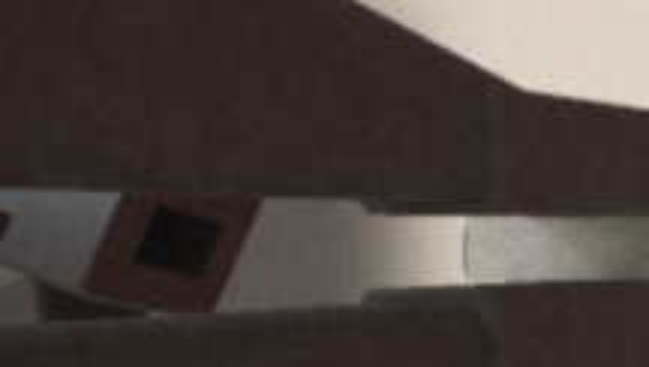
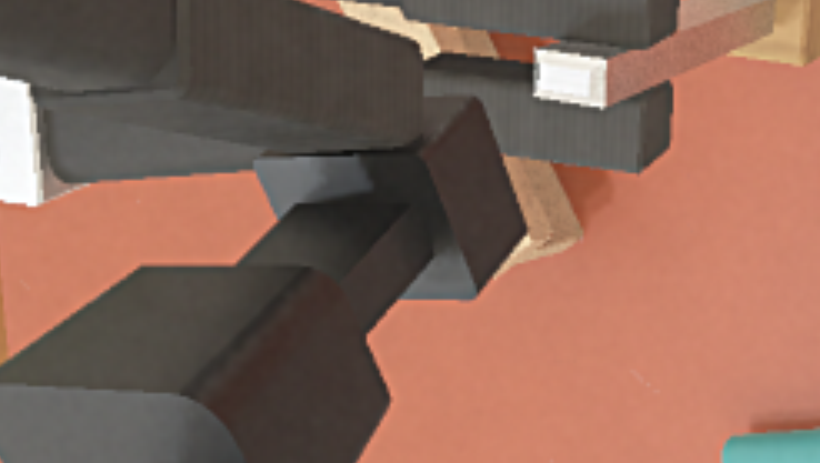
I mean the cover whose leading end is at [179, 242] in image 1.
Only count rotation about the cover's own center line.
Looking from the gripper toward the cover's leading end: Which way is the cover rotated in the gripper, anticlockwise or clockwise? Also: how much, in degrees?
Clockwise, 2 degrees
